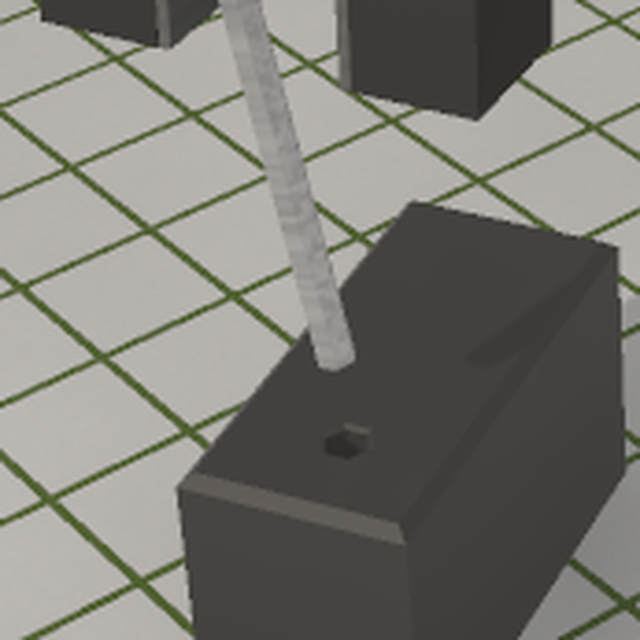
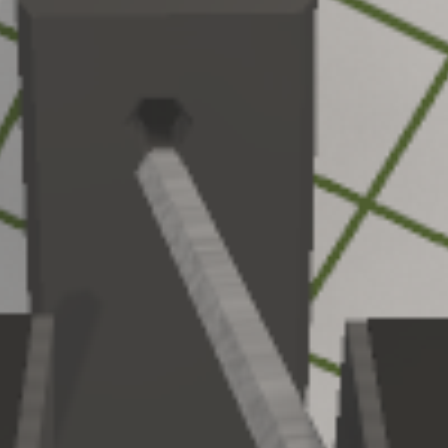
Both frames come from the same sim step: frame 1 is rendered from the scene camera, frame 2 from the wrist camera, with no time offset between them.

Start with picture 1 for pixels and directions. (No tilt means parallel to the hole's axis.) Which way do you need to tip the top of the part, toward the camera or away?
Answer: toward

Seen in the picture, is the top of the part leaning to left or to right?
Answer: left

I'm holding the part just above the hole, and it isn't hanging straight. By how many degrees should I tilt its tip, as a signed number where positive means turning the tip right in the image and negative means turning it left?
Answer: -9°
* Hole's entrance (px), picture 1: (346, 441)
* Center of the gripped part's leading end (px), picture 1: (337, 361)
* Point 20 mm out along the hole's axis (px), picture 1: (331, 273)
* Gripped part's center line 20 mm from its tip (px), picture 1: (287, 179)
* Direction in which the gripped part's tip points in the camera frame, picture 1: [0.20, 0.88, 0.42]
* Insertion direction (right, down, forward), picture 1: [0.03, 0.85, 0.53]
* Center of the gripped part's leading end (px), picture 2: (160, 169)
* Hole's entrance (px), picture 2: (158, 124)
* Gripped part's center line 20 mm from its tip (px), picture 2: (218, 292)
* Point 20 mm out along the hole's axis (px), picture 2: (159, 227)
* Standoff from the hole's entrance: 9.8 mm
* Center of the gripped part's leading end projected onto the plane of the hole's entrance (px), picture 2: (160, 122)
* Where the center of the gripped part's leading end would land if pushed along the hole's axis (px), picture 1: (344, 441)

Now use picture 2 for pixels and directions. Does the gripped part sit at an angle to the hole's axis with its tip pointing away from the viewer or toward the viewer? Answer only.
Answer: Toward

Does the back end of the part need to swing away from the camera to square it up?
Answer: No
